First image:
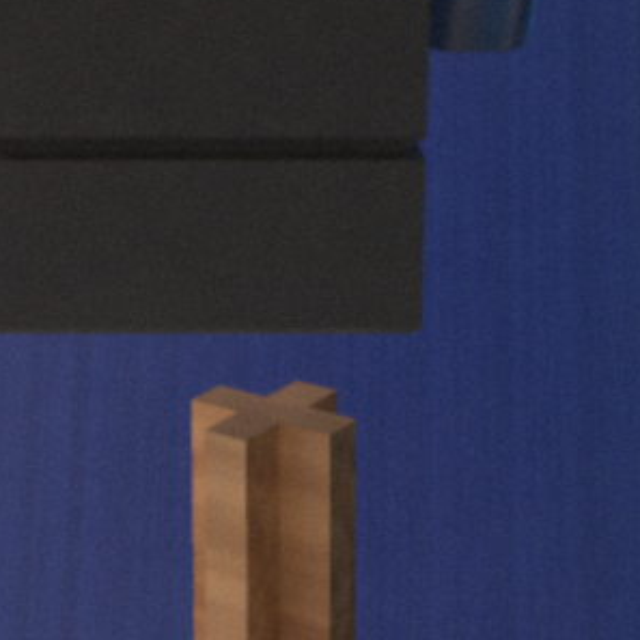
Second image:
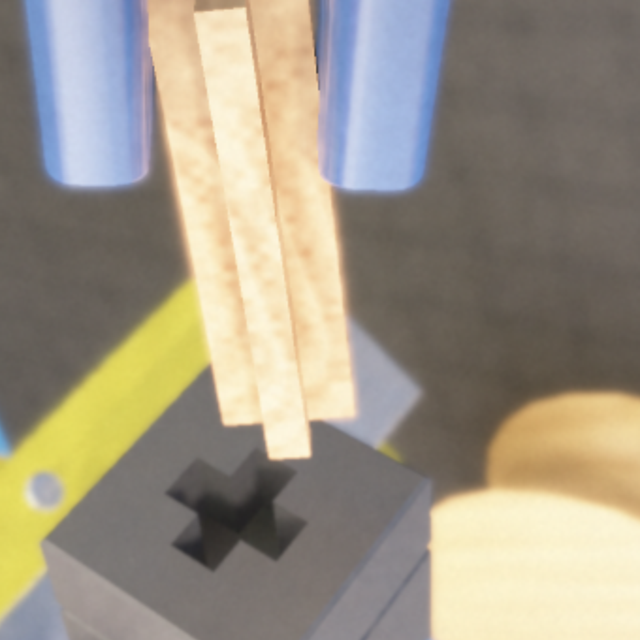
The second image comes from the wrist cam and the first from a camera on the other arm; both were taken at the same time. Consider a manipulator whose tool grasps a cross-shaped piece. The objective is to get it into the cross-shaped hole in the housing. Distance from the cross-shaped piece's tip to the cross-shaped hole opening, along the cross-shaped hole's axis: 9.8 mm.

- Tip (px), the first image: x=272, y=409
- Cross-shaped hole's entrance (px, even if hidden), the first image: x=198, y=263
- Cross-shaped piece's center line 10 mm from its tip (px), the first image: x=273, y=574
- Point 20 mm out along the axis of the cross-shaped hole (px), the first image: x=198, y=599
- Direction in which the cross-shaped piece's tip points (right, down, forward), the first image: [-0.01, -0.99, -0.14]
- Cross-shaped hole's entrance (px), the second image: x=235, y=507
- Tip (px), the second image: x=289, y=405
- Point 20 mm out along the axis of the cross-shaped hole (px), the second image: x=208, y=333
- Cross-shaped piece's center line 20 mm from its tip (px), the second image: x=257, y=199
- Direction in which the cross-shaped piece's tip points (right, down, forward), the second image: [0.14, 0.78, 0.61]
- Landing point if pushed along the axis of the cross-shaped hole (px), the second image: x=297, y=486
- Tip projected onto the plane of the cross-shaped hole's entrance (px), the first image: x=273, y=246
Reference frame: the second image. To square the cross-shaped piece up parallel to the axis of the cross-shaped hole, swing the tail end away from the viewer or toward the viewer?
Toward
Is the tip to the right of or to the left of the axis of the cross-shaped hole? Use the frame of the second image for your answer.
Right
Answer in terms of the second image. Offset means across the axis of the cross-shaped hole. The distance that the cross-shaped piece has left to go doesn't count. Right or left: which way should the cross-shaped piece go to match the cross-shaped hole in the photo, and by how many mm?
Left, 5.0 mm
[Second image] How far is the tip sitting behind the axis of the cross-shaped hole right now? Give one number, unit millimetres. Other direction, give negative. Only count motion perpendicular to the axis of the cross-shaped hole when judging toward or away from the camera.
1.2
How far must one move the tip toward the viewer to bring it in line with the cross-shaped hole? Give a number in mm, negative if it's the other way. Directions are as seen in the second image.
1.2
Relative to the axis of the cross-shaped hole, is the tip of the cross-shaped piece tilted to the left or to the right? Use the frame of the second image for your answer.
Right
